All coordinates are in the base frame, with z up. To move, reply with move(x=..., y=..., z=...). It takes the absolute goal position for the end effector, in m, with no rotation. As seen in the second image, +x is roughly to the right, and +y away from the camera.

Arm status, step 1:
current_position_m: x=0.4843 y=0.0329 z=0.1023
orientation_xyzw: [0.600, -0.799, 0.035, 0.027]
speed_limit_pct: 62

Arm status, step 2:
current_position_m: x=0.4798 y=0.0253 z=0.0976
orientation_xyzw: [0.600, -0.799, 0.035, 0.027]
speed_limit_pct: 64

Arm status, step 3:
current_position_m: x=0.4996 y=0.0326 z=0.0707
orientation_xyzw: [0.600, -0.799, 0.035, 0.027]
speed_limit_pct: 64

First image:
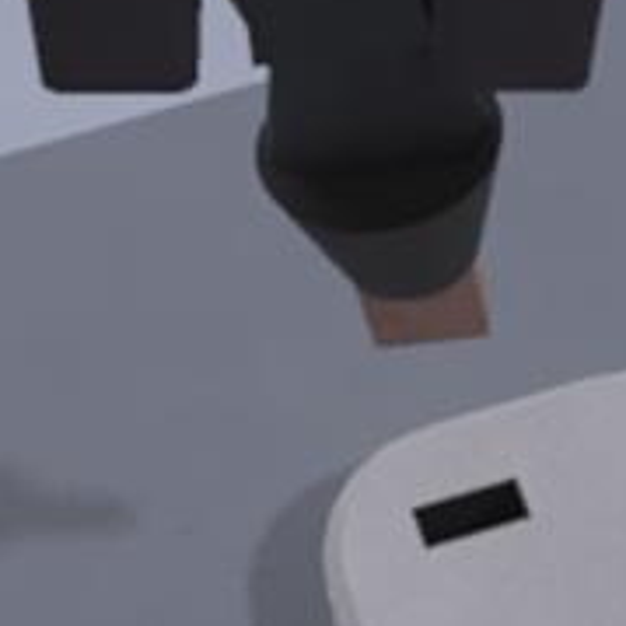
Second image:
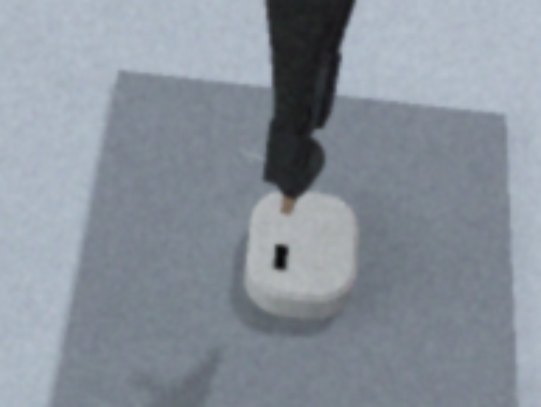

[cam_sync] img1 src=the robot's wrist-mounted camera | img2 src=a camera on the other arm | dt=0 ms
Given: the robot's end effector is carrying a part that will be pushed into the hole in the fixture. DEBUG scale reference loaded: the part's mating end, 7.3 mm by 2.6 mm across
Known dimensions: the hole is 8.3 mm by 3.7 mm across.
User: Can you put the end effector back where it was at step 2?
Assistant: move(x=0.4798, y=0.0253, z=0.0976)

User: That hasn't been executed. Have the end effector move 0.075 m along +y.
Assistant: move(x=0.4996, y=0.1076, z=0.0707)

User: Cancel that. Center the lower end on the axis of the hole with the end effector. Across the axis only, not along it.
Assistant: move(x=0.4996, y=0.0346, z=0.0707)
